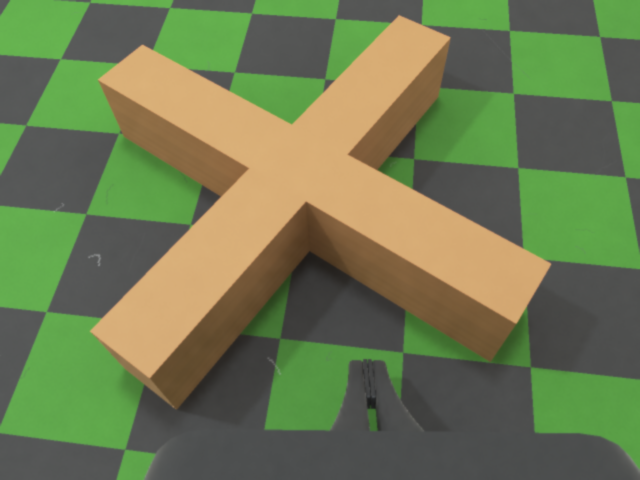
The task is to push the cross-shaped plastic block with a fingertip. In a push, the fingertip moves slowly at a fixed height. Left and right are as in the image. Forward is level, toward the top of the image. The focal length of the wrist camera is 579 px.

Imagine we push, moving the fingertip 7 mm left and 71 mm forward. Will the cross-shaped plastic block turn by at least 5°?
Yes.

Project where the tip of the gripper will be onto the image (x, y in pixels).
[339, 179]

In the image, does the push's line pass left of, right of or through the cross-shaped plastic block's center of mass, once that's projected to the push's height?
Right of it

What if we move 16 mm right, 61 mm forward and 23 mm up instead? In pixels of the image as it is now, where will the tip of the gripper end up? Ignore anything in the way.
[411, 158]

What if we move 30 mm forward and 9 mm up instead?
[364, 265]

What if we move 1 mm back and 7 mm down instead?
[367, 376]

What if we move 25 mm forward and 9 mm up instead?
[365, 278]

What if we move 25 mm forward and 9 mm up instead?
[365, 278]
